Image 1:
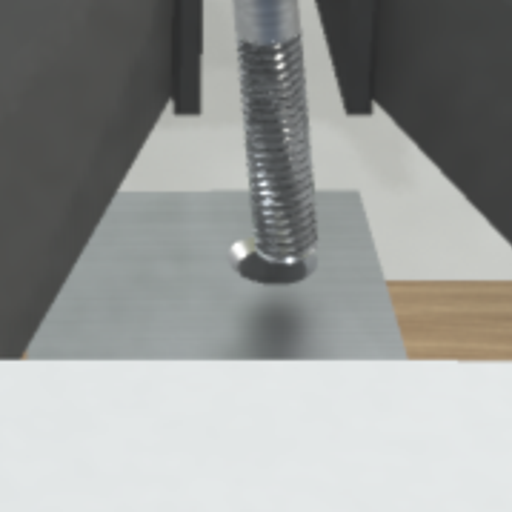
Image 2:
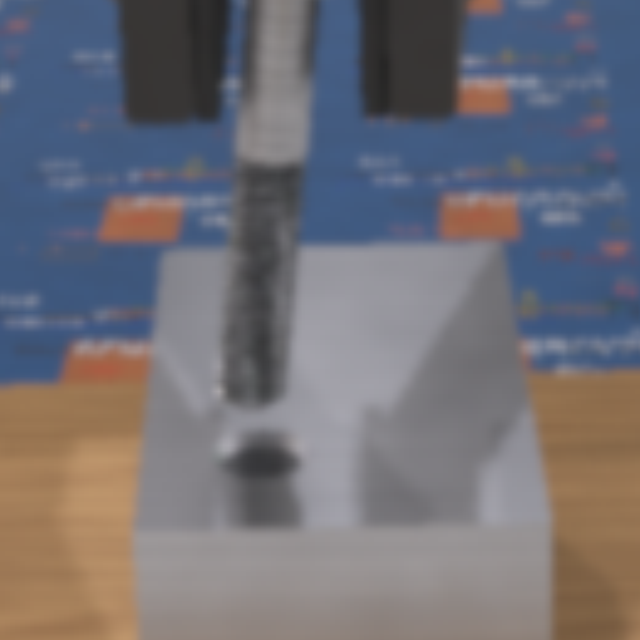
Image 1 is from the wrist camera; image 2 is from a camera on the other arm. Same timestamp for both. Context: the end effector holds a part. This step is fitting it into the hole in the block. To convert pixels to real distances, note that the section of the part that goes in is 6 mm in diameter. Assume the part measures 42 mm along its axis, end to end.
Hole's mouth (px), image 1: (272, 259)
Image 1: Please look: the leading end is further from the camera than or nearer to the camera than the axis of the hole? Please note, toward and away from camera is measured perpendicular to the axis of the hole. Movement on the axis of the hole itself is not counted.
Nearer
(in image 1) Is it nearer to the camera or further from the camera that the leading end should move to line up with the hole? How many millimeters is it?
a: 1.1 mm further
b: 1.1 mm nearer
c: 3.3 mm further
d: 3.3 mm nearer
c
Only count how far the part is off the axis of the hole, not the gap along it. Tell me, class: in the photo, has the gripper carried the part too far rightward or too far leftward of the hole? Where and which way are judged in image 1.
It has carried it too far rightward.
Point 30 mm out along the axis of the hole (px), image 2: (249, 112)
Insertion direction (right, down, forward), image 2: [0.03, 0.92, 0.39]
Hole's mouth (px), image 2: (261, 453)
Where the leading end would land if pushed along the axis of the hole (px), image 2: (252, 433)
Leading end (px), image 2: (250, 396)
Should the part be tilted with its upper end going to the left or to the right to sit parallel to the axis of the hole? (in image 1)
Right
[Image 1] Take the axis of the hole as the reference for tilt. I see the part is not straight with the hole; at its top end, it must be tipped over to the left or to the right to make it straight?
It must be tipped to the right.
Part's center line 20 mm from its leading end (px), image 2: (268, 173)
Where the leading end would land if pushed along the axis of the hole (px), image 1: (285, 280)
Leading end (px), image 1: (286, 246)
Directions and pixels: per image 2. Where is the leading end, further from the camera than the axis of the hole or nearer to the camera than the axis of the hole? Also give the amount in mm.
3.5 mm further
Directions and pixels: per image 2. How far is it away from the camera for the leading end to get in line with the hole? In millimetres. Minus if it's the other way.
-3.5
